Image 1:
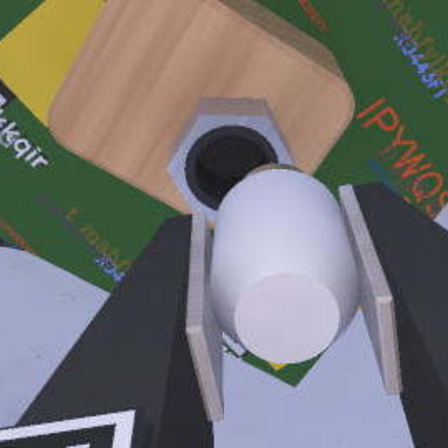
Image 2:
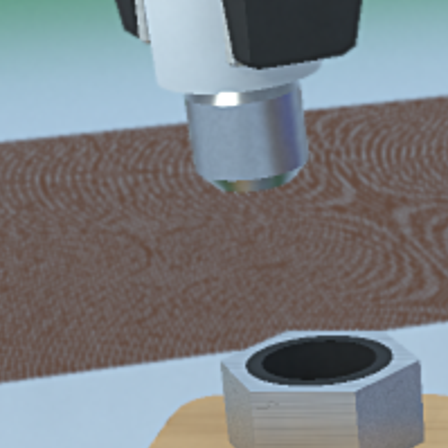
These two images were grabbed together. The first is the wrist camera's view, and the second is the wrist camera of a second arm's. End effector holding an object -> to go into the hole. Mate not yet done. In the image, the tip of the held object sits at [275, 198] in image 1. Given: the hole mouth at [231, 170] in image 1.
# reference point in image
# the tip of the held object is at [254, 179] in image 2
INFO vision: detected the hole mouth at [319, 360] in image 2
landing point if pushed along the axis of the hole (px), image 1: [268, 150]
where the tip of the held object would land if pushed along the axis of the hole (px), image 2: [270, 349]
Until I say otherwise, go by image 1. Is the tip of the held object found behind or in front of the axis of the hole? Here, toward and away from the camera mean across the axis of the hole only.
in front
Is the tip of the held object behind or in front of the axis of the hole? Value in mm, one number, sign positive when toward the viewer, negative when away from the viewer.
3.4
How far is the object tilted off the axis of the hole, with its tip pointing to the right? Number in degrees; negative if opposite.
2
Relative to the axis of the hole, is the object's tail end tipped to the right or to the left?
left
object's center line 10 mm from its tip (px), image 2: [244, 103]
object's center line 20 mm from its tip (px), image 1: [280, 245]
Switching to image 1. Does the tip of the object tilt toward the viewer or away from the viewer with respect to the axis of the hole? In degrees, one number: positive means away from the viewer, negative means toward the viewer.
3
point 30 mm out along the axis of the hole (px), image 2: [300, 134]
